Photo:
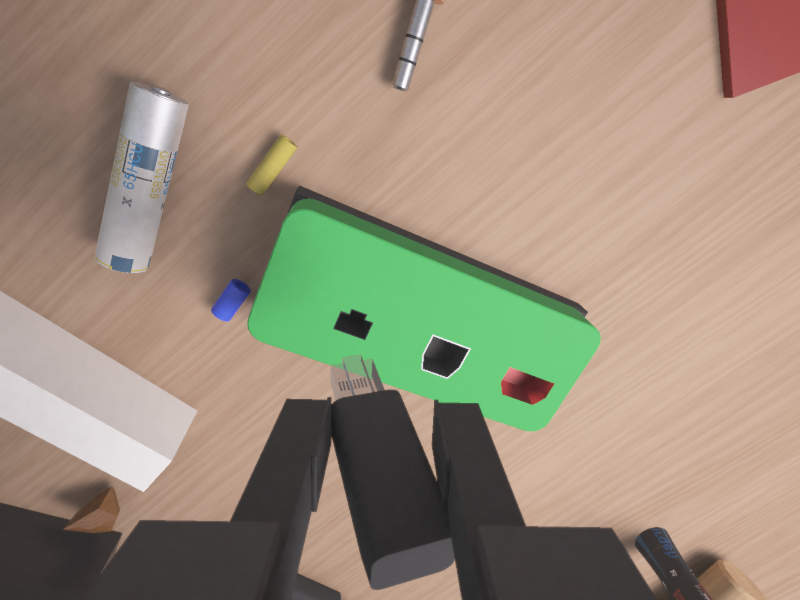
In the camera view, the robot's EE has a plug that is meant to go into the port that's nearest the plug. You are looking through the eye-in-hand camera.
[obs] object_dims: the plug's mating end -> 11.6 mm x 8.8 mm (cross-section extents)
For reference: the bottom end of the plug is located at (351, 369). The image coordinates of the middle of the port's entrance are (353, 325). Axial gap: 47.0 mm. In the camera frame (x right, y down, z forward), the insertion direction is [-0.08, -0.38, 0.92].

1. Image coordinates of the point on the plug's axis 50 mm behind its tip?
(409, 545)
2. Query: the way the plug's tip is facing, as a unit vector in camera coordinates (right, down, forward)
[-0.30, -0.57, 0.77]
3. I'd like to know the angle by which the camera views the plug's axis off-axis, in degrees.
45°
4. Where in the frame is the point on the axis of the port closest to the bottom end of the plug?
(352, 398)
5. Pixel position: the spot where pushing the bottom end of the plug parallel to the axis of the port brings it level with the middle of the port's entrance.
(352, 302)
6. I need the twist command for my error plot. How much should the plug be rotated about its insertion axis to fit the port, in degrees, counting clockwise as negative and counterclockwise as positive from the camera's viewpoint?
-22°
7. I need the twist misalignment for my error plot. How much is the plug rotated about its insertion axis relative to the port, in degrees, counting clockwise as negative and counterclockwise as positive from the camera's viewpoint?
22°
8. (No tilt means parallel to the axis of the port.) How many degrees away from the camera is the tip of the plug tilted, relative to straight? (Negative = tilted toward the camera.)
-13°
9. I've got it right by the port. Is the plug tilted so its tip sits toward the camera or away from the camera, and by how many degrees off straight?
Tip toward the camera, 13°
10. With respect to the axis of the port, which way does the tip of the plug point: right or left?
left
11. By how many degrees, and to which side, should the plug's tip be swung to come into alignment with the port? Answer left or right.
14 degrees, right
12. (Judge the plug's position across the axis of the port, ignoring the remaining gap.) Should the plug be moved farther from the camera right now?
Yes
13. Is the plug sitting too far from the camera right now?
No
